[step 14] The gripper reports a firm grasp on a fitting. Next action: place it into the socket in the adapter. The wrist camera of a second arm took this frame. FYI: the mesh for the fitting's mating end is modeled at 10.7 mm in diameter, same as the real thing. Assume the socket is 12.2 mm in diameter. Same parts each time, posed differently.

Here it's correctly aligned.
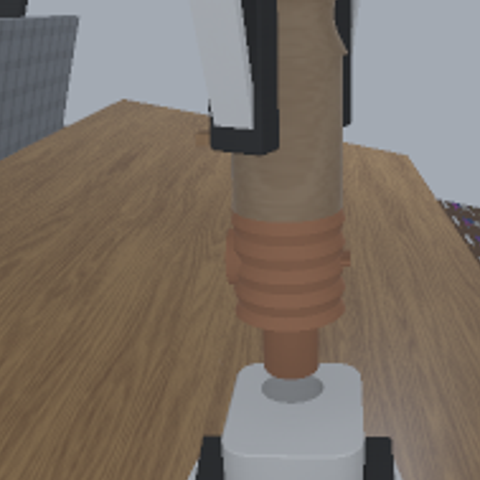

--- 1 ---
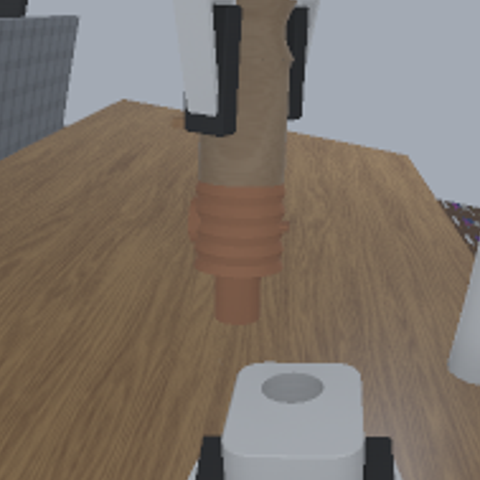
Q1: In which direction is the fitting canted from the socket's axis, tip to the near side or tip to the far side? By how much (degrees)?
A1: near side, 6°

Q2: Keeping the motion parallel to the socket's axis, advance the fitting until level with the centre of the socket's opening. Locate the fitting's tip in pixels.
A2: (237, 320)

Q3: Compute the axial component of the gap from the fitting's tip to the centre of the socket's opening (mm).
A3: 0.8 mm

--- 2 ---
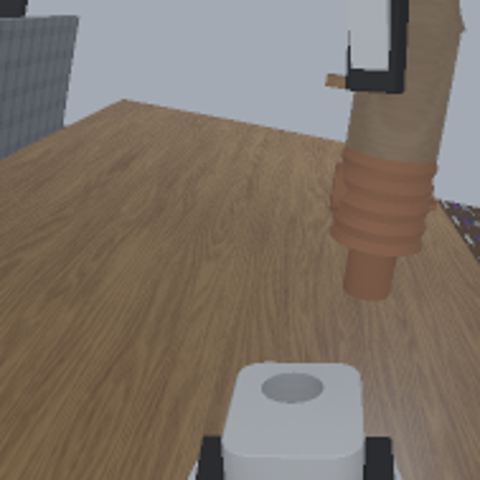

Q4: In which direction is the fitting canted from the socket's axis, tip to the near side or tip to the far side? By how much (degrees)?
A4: far side, 1°

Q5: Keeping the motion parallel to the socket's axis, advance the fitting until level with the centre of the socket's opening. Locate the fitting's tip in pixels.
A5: (365, 331)

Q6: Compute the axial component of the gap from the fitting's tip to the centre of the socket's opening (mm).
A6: 9.8 mm
